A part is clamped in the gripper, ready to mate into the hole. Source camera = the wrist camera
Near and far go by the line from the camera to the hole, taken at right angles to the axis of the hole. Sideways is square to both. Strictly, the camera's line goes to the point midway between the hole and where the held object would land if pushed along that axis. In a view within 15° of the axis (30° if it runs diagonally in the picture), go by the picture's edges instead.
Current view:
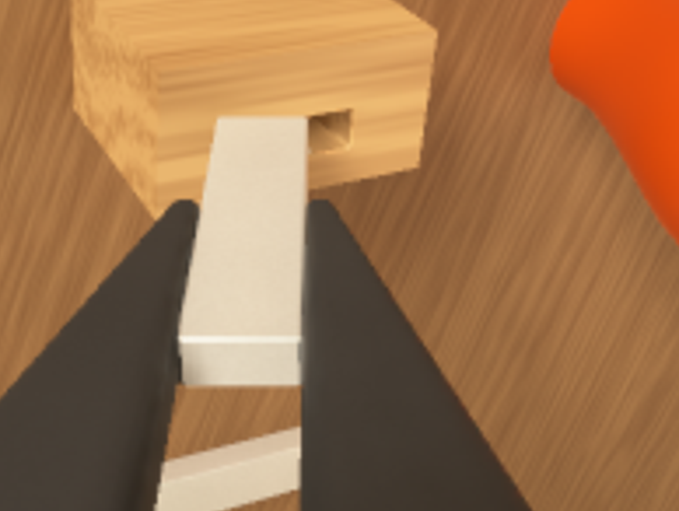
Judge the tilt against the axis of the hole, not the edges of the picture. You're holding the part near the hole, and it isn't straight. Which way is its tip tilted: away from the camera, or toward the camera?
away

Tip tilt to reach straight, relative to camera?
22° toward the camera.

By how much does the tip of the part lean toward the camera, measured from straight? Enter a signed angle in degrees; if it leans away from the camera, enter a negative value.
-22°

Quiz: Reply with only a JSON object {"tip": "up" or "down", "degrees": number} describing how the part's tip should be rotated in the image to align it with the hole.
{"tip": "down", "degrees": 19}

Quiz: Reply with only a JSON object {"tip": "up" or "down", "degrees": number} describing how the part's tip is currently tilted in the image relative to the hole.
{"tip": "up", "degrees": 19}

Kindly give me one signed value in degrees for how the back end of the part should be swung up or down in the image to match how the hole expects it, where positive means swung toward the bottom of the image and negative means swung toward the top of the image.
-19°

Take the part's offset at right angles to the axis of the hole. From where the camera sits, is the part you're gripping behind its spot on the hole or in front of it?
In front

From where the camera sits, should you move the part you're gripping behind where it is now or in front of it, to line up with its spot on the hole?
Behind
